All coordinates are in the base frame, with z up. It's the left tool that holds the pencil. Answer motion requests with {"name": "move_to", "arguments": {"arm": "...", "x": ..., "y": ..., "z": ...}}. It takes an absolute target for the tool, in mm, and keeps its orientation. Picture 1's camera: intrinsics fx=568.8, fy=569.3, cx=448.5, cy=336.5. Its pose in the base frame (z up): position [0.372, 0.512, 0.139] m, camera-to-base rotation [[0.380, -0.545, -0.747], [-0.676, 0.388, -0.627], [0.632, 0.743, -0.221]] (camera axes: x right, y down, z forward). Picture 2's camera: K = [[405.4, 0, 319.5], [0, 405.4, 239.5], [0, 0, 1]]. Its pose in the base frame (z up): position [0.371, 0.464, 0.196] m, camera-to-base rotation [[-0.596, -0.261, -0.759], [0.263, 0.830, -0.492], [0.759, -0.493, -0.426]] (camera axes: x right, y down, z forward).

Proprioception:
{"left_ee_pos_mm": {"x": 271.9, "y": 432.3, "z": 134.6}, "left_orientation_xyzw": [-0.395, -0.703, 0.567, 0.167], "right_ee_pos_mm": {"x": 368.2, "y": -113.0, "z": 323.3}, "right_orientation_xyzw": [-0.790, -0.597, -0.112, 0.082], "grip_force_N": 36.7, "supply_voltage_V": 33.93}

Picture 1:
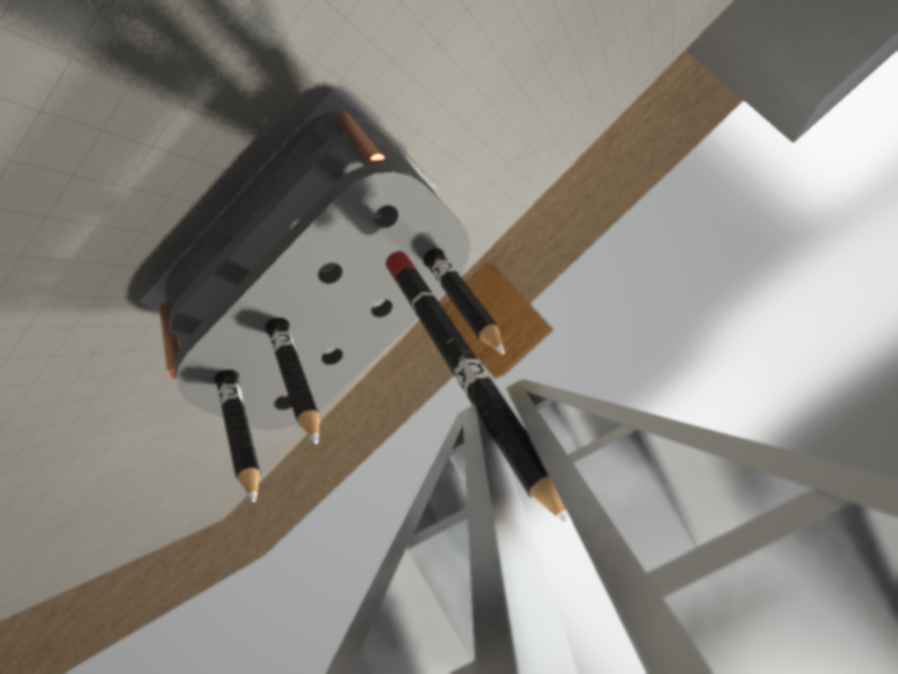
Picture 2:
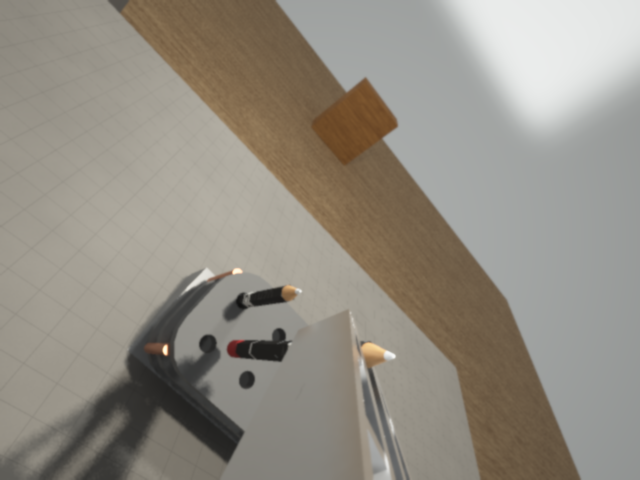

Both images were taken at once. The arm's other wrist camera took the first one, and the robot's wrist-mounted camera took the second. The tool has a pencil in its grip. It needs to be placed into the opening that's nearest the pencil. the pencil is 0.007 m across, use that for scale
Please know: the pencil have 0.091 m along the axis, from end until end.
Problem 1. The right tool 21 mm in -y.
{"name": "move_to", "arguments": {"arm": "right", "x": 368.2, "y": -134.0, "z": 323.3}}
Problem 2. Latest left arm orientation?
[-0.395, -0.703, 0.567, 0.167]
